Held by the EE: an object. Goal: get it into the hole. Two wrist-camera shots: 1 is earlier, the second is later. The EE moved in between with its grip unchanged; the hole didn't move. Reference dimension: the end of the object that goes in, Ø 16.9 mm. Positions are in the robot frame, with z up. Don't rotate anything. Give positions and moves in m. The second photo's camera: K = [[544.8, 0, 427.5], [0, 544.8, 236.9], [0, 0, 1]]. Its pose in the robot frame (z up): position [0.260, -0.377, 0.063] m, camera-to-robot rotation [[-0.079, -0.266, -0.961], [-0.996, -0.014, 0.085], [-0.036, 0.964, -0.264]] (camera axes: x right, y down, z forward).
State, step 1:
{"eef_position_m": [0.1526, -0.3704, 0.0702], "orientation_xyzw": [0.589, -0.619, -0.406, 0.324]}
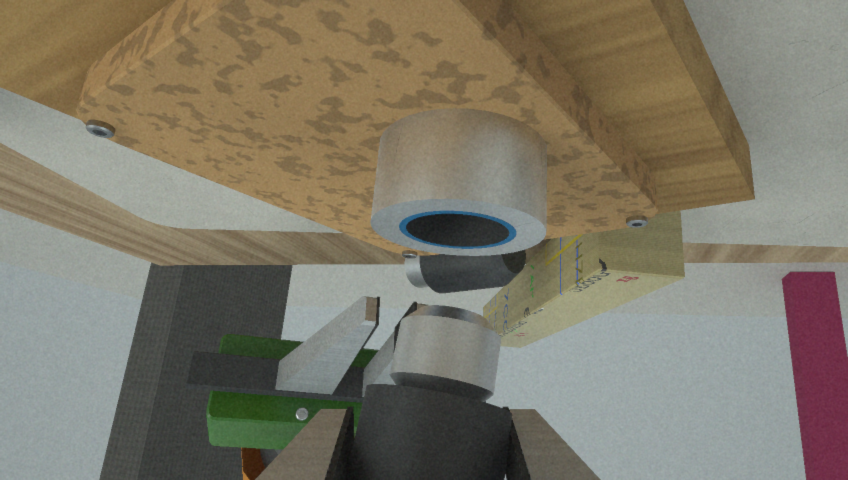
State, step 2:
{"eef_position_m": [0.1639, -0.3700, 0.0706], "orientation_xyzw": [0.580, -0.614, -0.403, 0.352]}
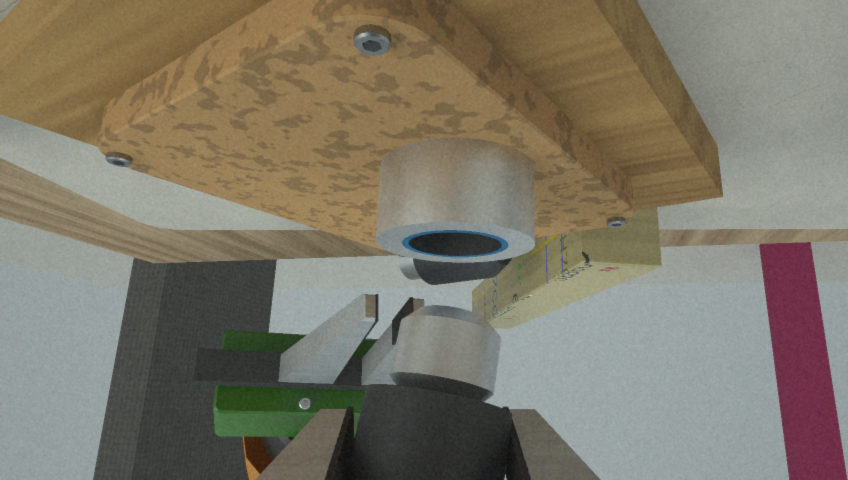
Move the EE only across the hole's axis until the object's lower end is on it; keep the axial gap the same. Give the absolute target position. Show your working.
Now at [0.1639, -0.3700, 0.0706]
Move by [-0.0076, 0.0003, 0.0000]
x: 0.1639 - 0.0076 = 0.1563
y: -0.3700 + 0.0003 = -0.3697
z: 0.0706 + 0.0000 = 0.0706
Answer: [0.1563, -0.3697, 0.0706]
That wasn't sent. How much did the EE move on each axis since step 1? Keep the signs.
[0.0113, 0.0004, 0.0004]
